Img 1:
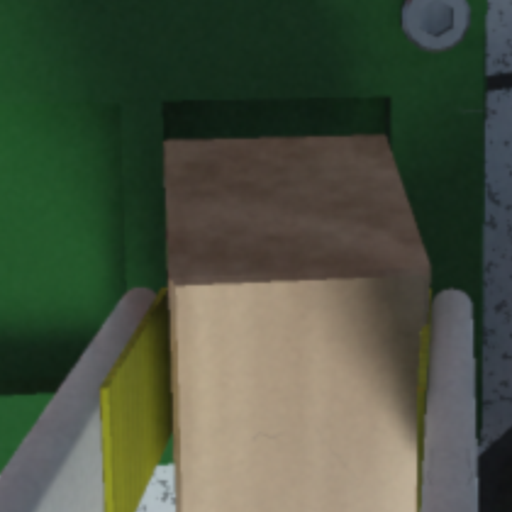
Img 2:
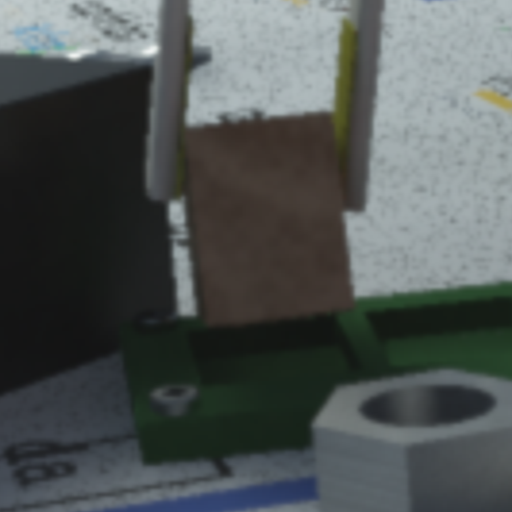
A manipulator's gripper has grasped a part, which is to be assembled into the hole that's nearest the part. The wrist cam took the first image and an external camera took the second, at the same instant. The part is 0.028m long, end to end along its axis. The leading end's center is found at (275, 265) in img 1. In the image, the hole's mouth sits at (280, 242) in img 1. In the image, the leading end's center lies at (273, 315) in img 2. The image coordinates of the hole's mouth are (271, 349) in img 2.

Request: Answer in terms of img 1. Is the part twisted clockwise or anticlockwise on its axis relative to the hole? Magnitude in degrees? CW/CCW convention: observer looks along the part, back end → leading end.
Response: 0°

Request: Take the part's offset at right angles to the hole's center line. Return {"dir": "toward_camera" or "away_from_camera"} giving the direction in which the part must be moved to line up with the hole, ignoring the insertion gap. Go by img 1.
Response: {"dir": "toward_camera"}

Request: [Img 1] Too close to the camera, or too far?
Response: Too far.

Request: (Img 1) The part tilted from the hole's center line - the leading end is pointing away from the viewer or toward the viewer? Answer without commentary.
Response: Toward

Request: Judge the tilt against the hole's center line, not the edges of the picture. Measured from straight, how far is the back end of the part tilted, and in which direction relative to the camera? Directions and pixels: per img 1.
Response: 12°, away from the camera

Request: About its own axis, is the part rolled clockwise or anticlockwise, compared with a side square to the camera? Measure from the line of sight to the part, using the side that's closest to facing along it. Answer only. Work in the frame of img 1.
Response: Clockwise

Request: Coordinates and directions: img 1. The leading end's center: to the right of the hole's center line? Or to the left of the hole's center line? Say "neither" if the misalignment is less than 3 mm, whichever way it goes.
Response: neither

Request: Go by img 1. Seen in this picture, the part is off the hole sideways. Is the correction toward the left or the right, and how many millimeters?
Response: Toward the right, 1.0 mm
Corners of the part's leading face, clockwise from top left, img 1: (169, 143), (379, 137), (372, 377), (176, 387)
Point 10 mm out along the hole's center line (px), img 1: (287, 269)
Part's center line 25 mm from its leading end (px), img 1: (297, 401)
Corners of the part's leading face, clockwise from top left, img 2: (199, 318), (331, 302), (352, 311), (211, 328)
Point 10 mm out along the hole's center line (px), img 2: (265, 282)
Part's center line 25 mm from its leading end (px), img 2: (253, 142)
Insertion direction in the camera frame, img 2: [0.10, 0.98, 0.18]
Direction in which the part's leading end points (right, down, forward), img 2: [0.11, 0.99, -0.03]
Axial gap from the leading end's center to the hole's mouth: 4.7 mm
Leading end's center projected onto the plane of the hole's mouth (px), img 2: (276, 346)
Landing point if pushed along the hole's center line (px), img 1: (272, 253)

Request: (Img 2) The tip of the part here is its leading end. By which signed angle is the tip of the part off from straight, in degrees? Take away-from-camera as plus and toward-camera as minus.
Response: -12°

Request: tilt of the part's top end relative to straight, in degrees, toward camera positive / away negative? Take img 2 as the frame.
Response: -12°
